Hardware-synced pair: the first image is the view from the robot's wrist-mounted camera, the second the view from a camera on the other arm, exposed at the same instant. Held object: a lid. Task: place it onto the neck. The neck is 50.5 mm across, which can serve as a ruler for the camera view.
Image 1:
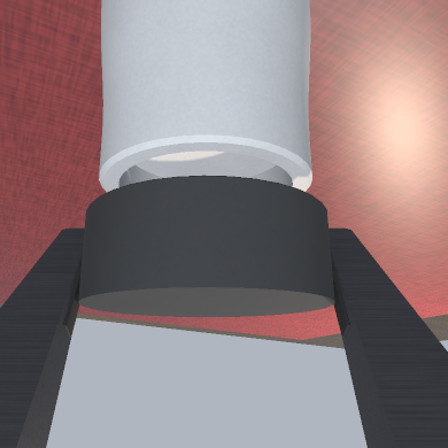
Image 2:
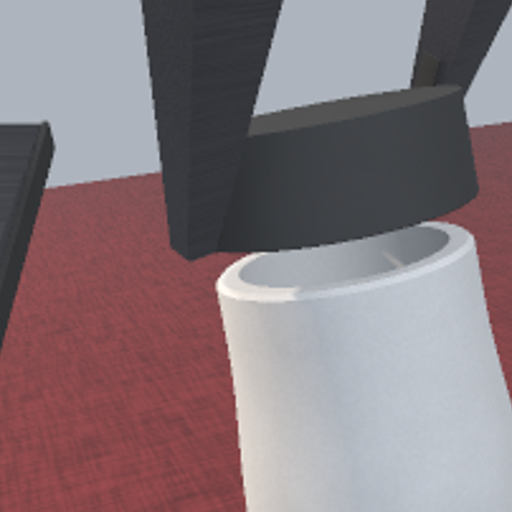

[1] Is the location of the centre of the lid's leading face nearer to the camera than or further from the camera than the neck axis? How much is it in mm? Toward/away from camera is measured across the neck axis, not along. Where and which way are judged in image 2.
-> nearer, 0.4 mm

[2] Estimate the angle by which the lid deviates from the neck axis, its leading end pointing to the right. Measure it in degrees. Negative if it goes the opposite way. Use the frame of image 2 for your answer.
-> 0
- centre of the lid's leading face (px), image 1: (206, 222)
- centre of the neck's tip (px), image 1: (205, 190)
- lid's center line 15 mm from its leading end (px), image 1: (206, 285)
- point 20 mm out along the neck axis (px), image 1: (205, 272)
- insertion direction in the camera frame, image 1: [0.00, -0.96, 0.28]
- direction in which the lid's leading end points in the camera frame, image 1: [0.00, -0.96, 0.28]
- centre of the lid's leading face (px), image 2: (336, 212)
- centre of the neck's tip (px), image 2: (343, 253)
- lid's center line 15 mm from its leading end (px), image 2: (322, 136)
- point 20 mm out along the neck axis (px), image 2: (324, 152)
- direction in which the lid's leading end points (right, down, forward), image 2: [0.18, 0.98, 0.08]
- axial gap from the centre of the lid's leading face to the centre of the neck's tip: 8.2 mm
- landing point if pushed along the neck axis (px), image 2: (343, 254)
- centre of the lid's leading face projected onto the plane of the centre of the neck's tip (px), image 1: (206, 189)

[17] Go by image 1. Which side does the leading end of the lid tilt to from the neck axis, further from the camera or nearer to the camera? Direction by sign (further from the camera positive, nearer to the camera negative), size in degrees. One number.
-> 0
